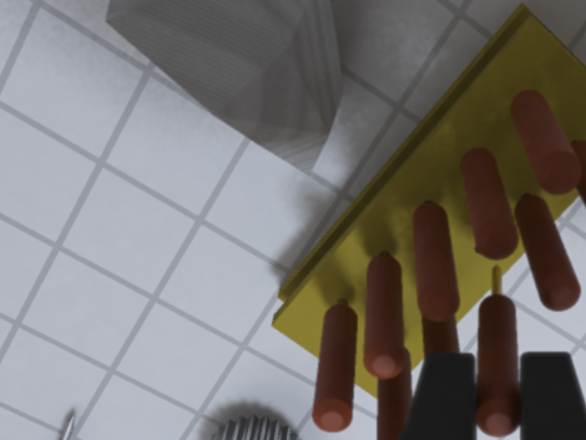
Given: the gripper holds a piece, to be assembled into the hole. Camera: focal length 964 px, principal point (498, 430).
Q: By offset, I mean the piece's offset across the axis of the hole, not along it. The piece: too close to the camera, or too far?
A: Too far
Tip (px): (496, 264)
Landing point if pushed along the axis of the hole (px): (493, 252)
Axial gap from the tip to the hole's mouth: 7.7 mm
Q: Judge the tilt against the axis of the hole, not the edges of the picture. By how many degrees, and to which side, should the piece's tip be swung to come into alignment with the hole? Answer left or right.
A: 5.0 degrees, left
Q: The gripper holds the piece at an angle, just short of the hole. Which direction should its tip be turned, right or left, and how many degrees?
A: Left, 5.0 degrees
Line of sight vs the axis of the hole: 22.6°
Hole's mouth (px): (480, 248)
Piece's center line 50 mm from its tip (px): (497, 360)
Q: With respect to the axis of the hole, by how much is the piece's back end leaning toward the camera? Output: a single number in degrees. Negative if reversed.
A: +1.4
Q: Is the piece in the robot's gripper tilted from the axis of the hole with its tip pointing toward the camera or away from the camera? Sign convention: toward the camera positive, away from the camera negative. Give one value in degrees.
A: -1.4
